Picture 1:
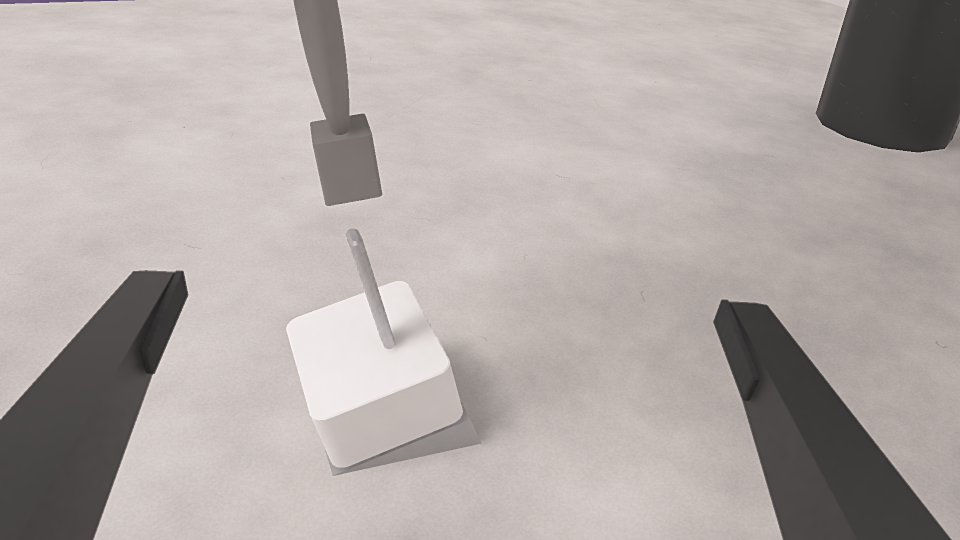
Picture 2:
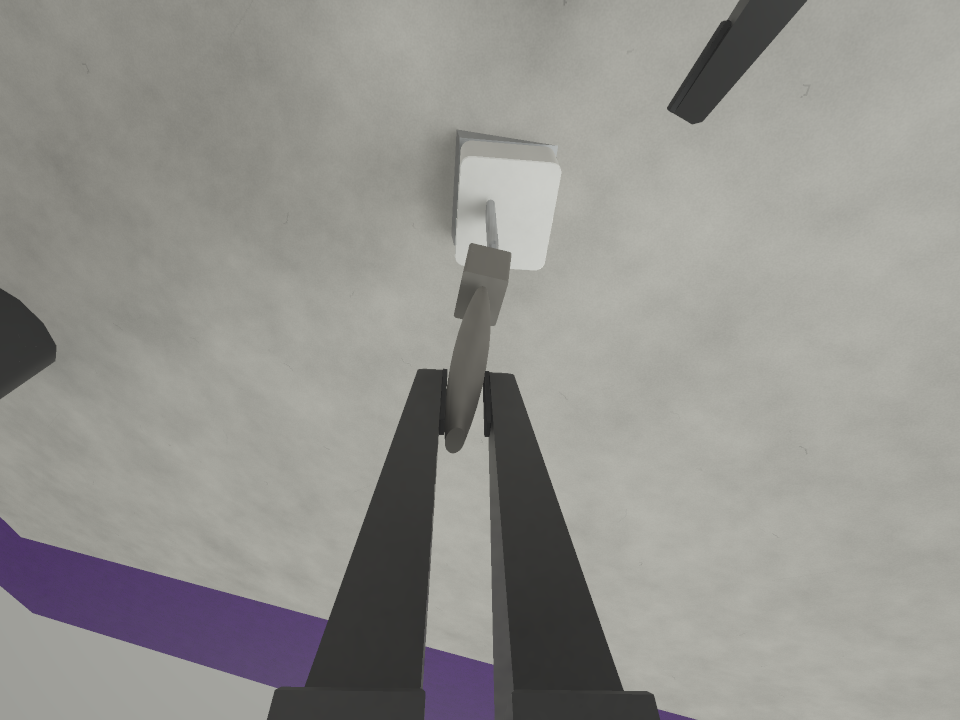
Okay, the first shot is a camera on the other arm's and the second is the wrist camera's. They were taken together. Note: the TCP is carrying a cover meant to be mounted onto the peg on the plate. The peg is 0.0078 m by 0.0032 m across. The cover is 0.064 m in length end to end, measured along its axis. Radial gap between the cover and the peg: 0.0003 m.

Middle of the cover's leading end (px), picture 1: [351, 188]
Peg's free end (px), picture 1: [353, 234]
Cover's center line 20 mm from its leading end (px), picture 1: [335, 105]
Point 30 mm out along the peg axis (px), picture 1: [317, 123]
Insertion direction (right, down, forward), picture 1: [0.17, 0.79, 0.59]
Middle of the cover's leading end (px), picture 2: [485, 270]
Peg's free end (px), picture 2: [493, 252]
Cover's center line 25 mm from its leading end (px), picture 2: [475, 323]
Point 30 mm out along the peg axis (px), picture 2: [496, 302]
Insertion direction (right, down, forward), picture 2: [-0.01, -0.64, 0.77]
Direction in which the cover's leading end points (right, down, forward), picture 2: [0.11, -0.71, 0.70]
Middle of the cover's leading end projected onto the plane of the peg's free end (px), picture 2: [484, 252]
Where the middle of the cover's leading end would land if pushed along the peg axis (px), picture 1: [364, 230]
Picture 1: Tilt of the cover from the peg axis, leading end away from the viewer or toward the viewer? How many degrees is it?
7° toward
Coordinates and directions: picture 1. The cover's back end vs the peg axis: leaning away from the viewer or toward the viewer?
Away
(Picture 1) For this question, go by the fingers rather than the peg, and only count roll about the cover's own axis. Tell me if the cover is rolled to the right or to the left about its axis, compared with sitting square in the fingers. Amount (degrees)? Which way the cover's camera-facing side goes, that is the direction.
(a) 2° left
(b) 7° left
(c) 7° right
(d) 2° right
b
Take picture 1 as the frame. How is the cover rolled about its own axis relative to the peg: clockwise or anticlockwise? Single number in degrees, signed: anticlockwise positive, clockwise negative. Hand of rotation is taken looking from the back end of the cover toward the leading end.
-7
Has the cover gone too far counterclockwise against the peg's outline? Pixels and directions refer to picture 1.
No
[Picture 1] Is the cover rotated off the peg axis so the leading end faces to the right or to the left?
Left
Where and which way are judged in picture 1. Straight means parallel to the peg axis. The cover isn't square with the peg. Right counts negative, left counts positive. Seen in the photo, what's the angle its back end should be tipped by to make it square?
6°
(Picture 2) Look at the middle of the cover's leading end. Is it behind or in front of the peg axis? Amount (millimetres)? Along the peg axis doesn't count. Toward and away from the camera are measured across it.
0.4 mm in front
